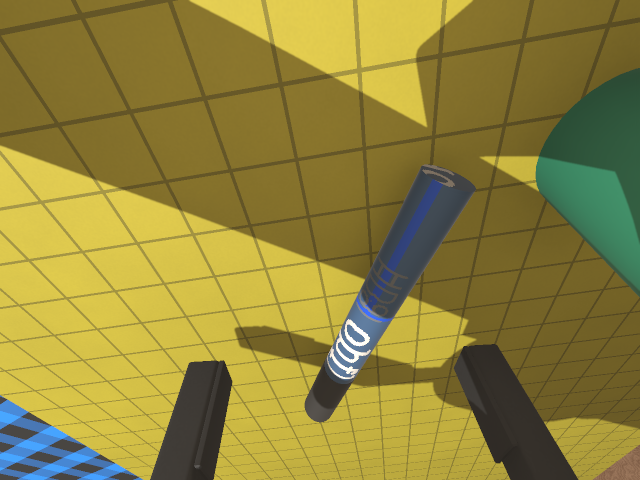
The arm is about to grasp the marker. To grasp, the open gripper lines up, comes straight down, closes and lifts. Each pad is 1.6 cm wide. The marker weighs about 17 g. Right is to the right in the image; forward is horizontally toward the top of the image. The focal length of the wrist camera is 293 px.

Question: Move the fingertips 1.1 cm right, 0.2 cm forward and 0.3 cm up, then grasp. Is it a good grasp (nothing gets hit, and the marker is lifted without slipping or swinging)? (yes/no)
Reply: no
